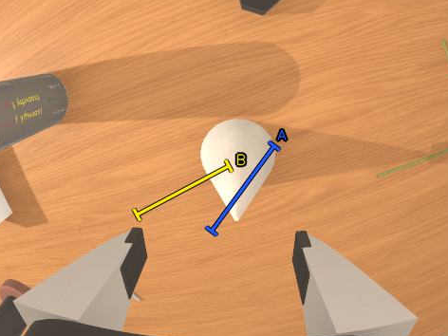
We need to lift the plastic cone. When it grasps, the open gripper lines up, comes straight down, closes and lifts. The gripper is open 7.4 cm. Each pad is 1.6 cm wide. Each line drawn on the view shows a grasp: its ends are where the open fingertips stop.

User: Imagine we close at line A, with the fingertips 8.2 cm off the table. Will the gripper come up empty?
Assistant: No
